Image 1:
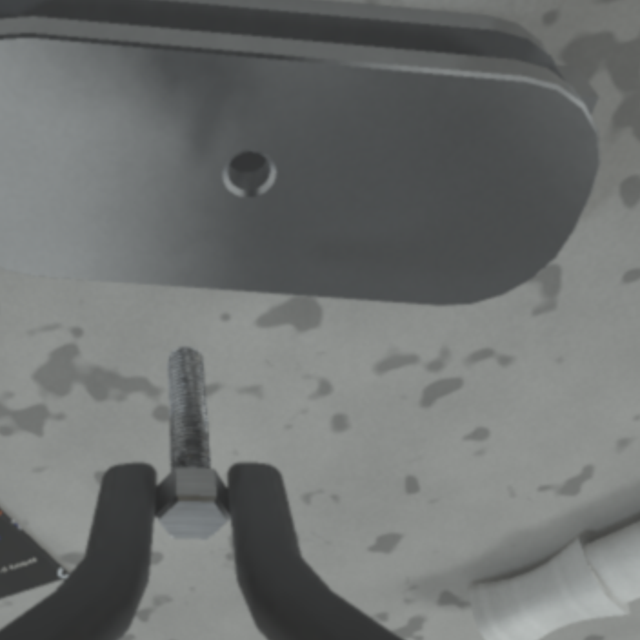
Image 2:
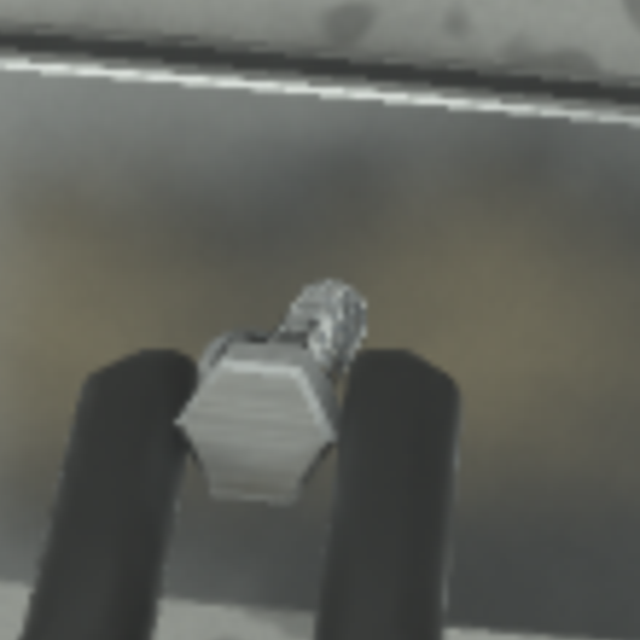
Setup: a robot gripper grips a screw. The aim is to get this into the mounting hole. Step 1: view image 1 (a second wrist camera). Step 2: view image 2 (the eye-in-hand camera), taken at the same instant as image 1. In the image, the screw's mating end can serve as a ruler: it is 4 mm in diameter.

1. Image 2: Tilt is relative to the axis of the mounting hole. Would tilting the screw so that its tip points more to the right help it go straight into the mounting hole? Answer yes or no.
no
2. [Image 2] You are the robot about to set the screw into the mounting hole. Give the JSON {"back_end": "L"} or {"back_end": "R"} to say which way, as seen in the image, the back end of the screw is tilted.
{"back_end": "L"}
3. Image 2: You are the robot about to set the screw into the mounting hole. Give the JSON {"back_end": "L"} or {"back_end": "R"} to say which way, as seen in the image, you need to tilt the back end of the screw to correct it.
{"back_end": "R"}
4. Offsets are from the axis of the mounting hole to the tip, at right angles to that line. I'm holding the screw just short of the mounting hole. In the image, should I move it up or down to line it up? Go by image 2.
down
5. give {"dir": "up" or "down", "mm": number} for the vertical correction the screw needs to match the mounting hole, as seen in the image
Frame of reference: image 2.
{"dir": "down", "mm": 9.0}
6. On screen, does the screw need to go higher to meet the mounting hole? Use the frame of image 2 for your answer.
No
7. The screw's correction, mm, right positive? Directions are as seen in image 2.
-7.8 mm
